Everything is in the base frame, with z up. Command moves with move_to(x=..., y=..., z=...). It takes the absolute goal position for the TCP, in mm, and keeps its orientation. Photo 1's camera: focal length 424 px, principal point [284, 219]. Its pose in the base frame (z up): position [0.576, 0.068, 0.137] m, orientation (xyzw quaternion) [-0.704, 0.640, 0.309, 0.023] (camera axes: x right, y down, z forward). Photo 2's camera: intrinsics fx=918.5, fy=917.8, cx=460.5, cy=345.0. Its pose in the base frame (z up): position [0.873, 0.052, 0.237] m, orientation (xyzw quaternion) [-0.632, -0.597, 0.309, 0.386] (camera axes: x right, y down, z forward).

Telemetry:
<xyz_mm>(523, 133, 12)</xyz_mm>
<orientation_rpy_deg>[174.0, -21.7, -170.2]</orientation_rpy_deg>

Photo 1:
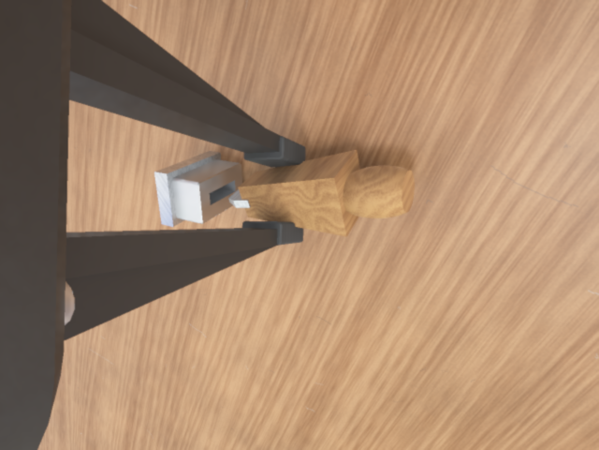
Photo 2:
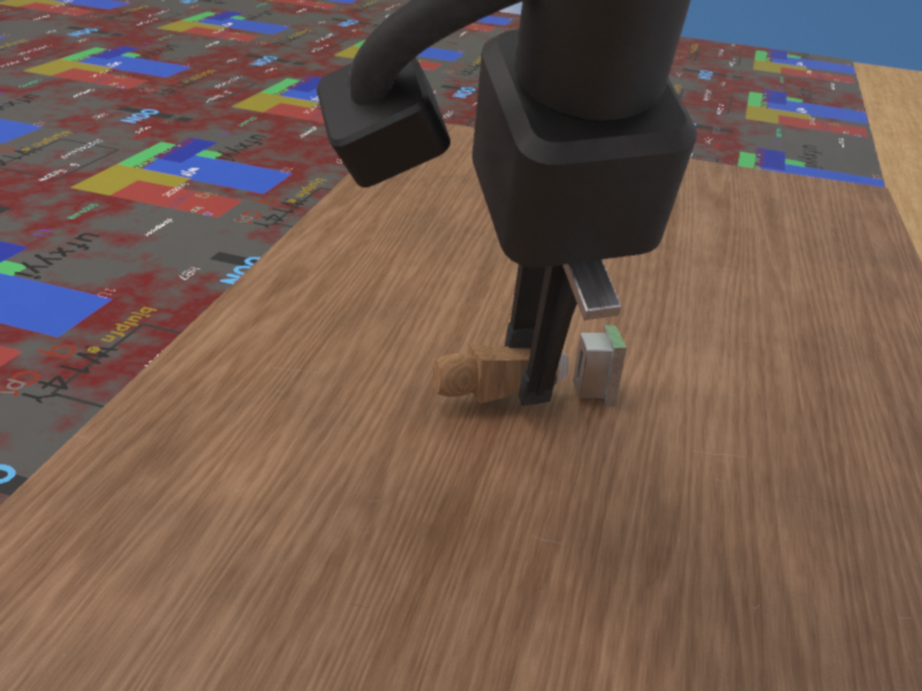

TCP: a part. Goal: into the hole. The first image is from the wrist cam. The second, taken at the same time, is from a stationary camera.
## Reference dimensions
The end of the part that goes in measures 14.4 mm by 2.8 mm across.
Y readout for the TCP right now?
133 mm
